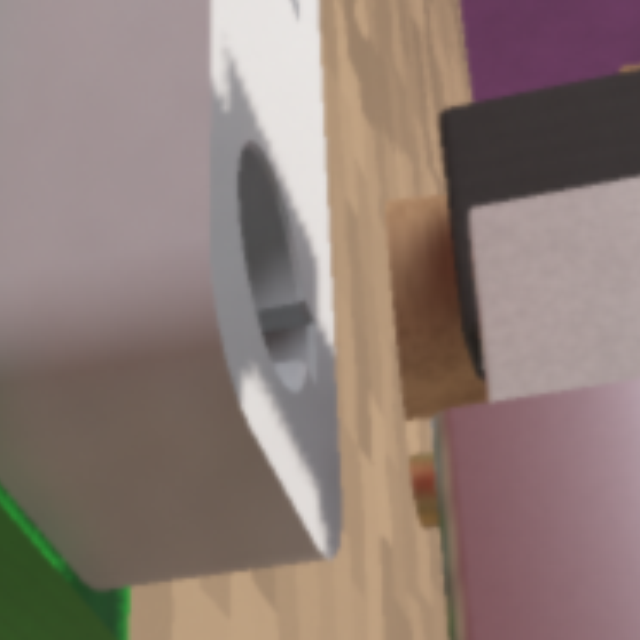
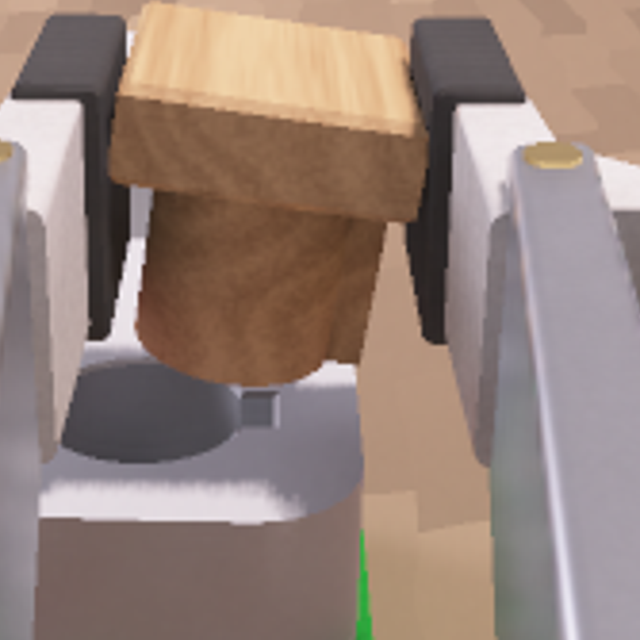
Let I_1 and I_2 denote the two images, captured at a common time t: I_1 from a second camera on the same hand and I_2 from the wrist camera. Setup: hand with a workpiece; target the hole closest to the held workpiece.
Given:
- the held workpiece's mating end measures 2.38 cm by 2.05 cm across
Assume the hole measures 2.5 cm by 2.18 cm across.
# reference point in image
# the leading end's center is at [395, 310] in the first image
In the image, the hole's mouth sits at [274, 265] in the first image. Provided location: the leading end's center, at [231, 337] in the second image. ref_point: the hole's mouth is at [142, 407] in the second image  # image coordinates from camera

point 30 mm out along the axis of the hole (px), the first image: [616, 203]
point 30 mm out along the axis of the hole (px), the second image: [135, 149]
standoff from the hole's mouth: 9 mm
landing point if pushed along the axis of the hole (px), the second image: [231, 409]
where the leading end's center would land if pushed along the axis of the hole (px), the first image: [302, 326]
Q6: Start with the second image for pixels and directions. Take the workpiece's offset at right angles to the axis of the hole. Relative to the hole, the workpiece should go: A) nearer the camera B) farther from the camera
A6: B
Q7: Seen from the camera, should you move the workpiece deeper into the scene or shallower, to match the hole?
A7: Deeper
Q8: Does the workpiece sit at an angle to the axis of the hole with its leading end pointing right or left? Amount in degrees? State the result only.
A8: left, 8.2 deg
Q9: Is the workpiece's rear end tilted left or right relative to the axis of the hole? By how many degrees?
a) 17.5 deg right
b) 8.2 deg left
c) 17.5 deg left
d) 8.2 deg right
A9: d
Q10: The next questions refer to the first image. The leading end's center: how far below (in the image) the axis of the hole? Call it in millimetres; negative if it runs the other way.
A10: 6
